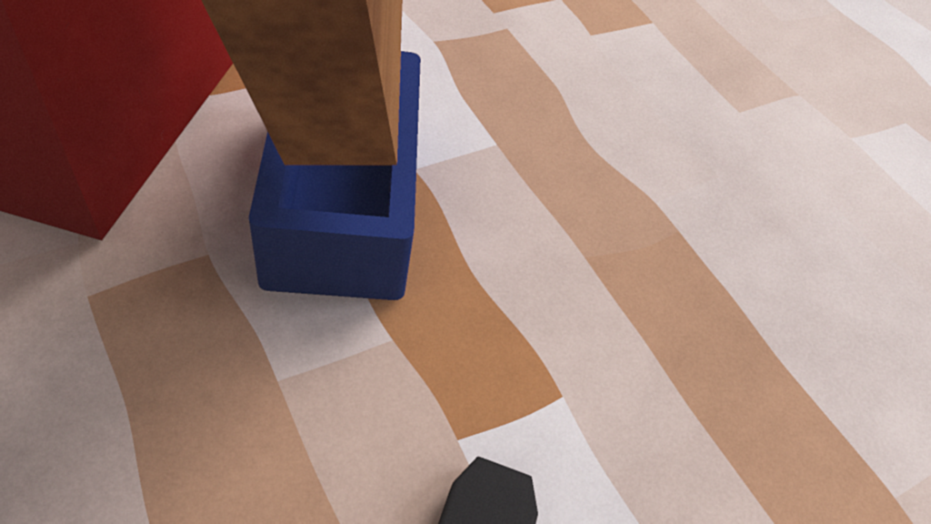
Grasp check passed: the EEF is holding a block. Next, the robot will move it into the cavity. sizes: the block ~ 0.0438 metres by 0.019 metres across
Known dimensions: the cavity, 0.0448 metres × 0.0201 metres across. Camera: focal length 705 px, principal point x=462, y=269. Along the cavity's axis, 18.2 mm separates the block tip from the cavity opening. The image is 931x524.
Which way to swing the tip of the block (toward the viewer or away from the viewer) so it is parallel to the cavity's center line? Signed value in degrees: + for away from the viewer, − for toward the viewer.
-17

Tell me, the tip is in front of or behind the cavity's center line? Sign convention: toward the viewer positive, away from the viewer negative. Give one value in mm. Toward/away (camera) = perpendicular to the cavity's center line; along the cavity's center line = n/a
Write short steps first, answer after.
Tip at x=348, y=58, cavity at x=344, y=128
Gap along the axis ≈ 18.2 mm
Pushed straight in, it lands at x=346, y=133
Its miss has a component of 4.8 px toward the viewer
Scale that way ≈ 3.45 px/mm
Offset = 4.8 / 3.45 = 1.4 mm
So: 1.4

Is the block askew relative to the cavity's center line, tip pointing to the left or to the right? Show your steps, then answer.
Tip at x=348, y=58
10 mm back along its center line: x=339, y=21
If it were straight, that would be at x=349, y=9
The difference has a component of 10.0 px to the left
At about 6.05 px/mm, that's 10.0 / 6.05 = 1.7 mm
Its top leans asin(1.7 / 10) = 10° that way, so its tip points to the right
So: Right

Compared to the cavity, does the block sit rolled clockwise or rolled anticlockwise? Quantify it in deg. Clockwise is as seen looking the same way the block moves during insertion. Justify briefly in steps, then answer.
Across its tip, its midline runs from x=300, y=58 to x=396, y=58
Matched to the cavity, that would run from x=300, y=58 to x=396, y=59
So it's rolled about 1° anticlockwise
So: Anticlockwise, 1°

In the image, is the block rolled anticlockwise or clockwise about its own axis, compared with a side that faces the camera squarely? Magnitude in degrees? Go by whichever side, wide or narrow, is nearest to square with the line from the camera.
Clockwise, 15°

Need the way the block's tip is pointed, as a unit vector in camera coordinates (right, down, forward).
[0.00, 0.33, 0.94]

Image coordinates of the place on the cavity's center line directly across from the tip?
x=346, y=53

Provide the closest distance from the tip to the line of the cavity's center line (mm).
1.4 mm
